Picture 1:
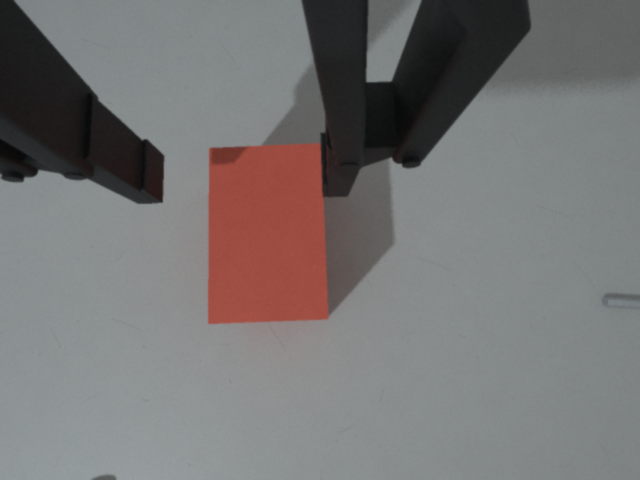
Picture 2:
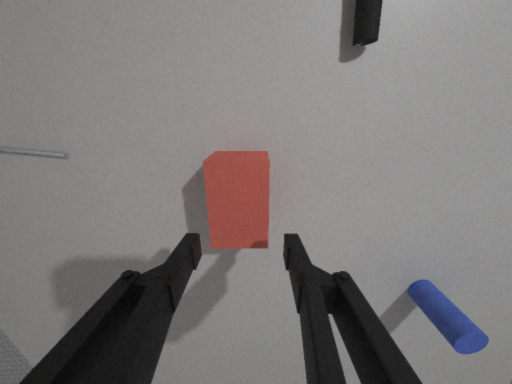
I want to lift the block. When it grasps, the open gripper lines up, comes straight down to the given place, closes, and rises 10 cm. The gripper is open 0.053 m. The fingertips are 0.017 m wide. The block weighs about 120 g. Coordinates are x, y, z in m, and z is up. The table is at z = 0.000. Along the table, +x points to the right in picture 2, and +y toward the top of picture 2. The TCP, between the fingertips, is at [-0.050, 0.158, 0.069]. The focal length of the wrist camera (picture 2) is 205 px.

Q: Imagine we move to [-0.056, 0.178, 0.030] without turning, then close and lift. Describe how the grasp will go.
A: It's held firmly, and lifts cleanly.

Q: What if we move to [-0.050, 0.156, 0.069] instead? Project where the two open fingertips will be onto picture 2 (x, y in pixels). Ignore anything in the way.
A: [201, 247] and [283, 247]

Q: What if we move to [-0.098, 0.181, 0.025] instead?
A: [153, 187] and [219, 187]

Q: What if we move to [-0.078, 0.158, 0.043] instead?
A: [172, 224] and [242, 224]

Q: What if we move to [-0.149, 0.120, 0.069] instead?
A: [67, 289] and [141, 289]

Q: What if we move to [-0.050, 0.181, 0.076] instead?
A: [193, 217] and [286, 217]

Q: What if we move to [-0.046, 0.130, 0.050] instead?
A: [215, 260] and [284, 261]

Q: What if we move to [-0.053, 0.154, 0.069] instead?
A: [197, 249] and [278, 250]

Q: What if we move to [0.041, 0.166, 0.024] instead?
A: [323, 205] and [387, 205]
